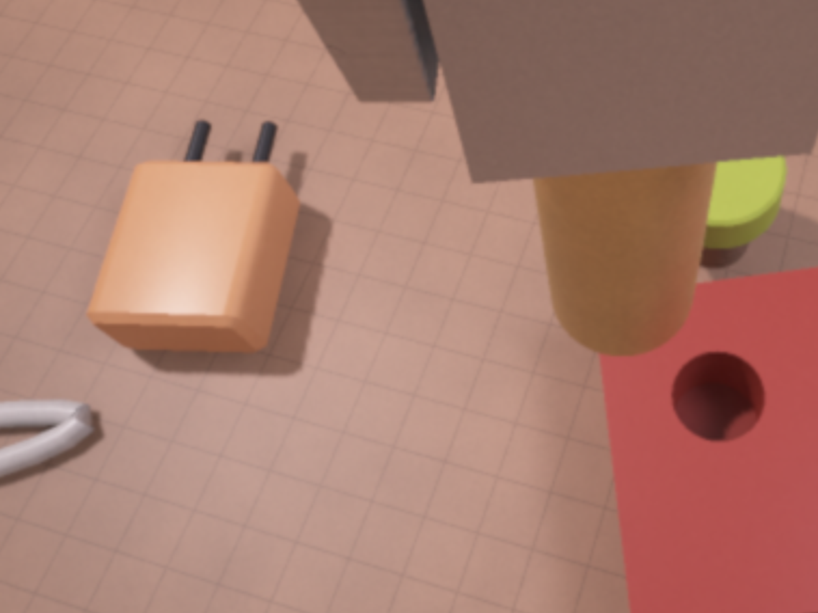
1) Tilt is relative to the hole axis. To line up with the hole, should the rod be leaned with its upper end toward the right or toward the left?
Its upper end should be leaned toward the left.
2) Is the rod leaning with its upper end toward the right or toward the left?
Its upper end is leaning toward the right.
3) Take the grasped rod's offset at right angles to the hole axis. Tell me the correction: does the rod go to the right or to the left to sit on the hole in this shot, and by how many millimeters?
To the right, 16.6 millimeters
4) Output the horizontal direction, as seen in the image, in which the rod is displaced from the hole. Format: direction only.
left
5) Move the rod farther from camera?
Yes
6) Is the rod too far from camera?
No
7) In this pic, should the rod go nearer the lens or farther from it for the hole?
Farther
